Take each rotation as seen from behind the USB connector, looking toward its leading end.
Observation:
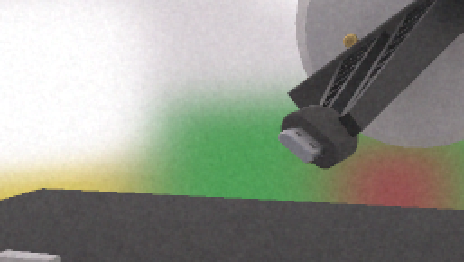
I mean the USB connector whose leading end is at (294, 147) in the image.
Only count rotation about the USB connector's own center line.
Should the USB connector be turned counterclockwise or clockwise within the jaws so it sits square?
Counterclockwise
